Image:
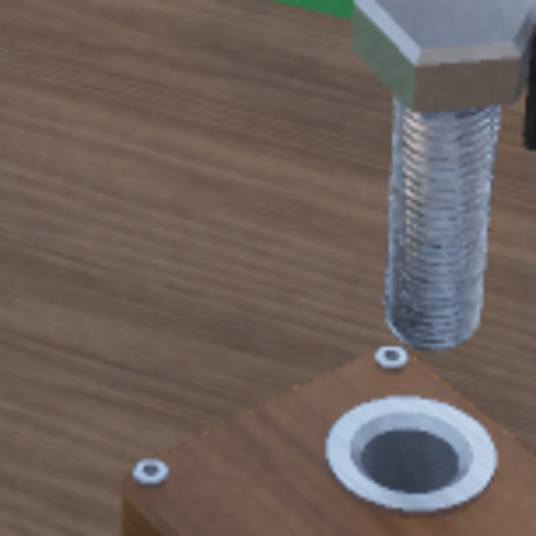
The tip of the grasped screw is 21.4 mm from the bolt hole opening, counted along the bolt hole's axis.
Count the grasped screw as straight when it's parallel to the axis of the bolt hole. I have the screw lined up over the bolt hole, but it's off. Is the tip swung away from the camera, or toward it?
Away from the camera.
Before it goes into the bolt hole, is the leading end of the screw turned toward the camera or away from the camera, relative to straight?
away
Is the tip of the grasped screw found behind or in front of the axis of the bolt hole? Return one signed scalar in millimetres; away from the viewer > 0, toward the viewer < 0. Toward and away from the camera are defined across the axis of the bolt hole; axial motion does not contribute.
10.9
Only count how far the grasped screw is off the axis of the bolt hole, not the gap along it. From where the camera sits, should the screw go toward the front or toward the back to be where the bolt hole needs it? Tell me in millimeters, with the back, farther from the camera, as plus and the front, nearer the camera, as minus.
-10.9 mm
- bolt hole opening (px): (410, 452)
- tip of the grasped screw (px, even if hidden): (431, 314)
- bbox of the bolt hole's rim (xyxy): [361, 419, 460, 485]
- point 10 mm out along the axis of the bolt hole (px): (414, 407)
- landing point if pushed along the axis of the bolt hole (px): (423, 410)
